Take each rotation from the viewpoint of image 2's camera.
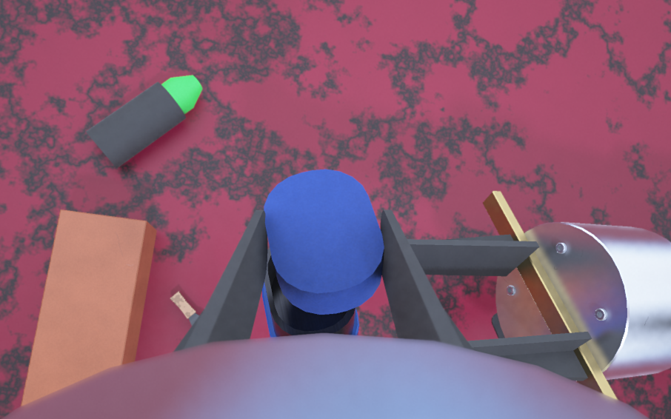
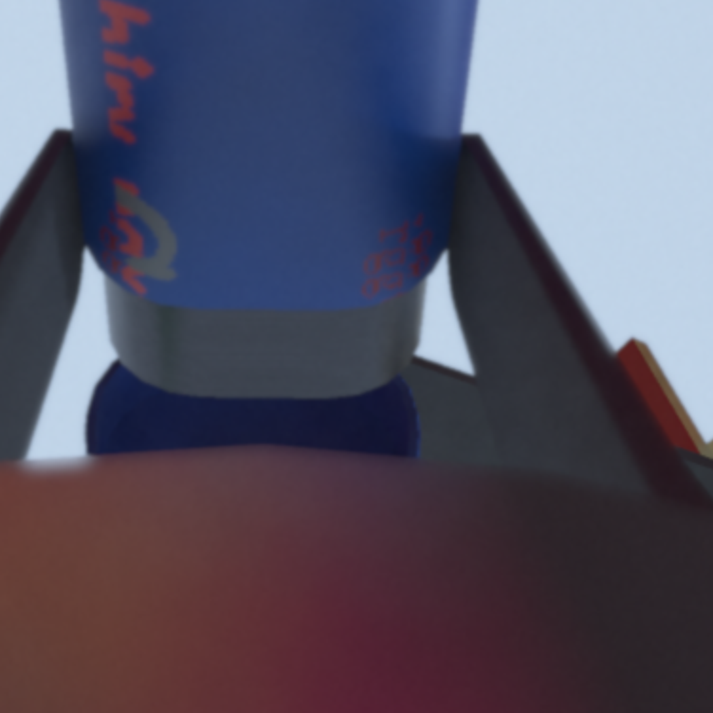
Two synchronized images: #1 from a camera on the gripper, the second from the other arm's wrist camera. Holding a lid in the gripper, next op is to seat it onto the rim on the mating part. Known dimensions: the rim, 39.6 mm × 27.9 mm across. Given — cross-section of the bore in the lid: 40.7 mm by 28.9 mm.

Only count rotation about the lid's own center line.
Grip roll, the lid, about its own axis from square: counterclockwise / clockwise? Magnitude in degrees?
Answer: 12 deg clockwise
